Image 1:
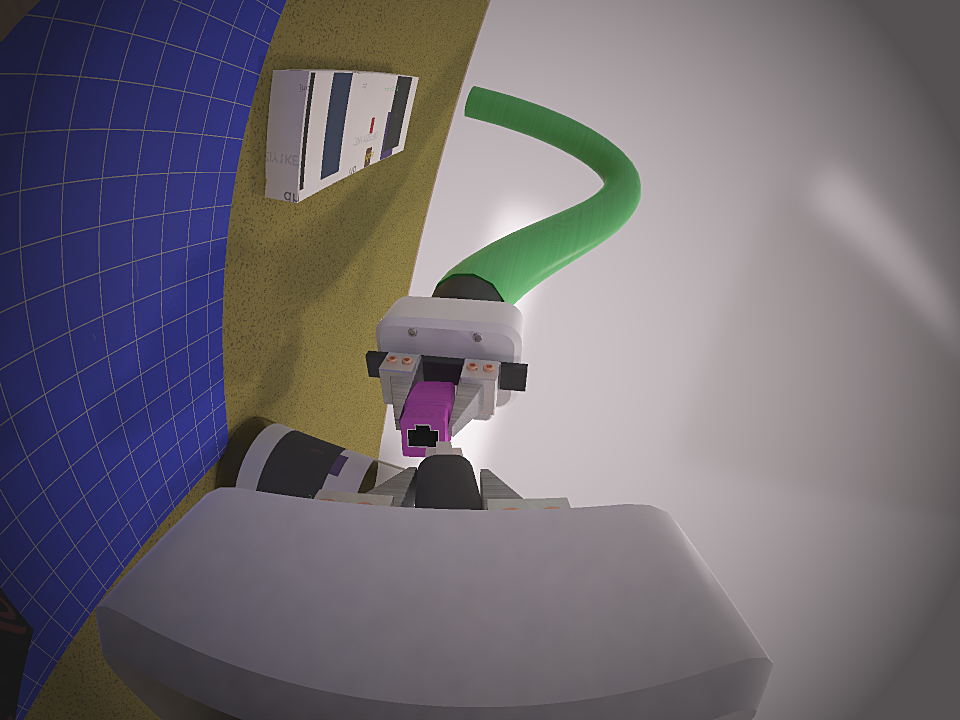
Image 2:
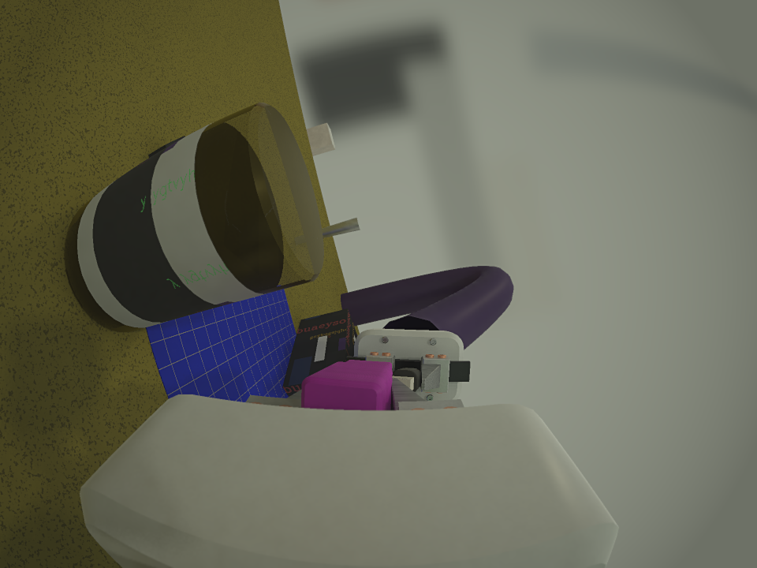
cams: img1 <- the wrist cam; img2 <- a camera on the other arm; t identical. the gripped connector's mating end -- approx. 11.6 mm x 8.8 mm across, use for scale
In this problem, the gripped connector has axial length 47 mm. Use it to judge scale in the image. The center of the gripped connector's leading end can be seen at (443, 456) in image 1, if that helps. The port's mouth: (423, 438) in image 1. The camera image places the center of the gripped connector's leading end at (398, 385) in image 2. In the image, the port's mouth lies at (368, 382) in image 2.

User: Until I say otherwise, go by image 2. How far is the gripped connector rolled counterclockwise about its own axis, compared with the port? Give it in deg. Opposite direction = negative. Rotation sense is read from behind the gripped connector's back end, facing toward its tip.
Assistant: 0
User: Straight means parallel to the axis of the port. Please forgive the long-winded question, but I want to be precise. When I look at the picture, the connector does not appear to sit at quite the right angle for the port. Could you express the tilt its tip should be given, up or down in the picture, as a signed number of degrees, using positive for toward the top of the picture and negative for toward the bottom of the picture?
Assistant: -6°
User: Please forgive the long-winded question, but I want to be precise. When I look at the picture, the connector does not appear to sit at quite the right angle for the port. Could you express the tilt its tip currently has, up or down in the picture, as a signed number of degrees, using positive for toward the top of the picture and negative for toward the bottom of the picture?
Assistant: +6°
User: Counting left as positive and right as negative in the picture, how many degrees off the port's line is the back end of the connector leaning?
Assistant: -6°
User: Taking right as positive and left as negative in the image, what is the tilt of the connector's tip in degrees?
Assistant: -6°
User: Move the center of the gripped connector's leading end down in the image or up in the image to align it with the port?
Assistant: up
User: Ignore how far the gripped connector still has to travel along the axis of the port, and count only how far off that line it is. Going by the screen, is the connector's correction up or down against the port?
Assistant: The correction is up on the screen.
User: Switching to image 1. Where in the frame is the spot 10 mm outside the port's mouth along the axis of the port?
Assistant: (419, 449)
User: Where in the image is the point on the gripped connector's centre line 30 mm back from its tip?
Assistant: (447, 499)
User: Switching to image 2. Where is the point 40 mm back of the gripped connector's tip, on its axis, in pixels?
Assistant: (408, 379)
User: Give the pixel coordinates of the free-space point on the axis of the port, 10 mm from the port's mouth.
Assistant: (372, 377)
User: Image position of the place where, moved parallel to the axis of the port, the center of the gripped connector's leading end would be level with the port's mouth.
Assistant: (394, 400)
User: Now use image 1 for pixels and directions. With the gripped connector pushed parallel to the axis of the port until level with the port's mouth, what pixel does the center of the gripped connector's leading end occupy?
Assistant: (449, 423)
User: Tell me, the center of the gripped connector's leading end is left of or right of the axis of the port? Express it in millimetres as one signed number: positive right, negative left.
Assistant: 9
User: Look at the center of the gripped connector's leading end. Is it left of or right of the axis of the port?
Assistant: right
